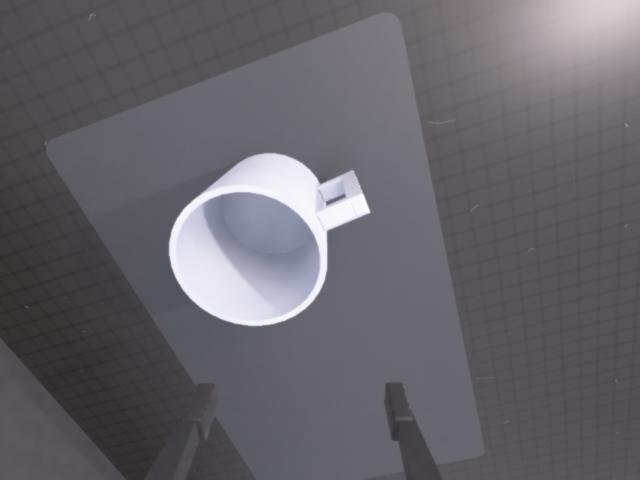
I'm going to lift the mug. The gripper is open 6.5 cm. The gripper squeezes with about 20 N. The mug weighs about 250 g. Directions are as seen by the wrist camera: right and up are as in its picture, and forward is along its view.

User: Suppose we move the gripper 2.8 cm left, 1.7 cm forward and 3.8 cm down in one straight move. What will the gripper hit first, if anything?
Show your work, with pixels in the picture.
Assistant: Path of the gripper's tip: (300, 393) to (237, 461)
Height above the table: 16.1 cm to 16.1 cm
Nothing is in the way.
Answer: Nothing
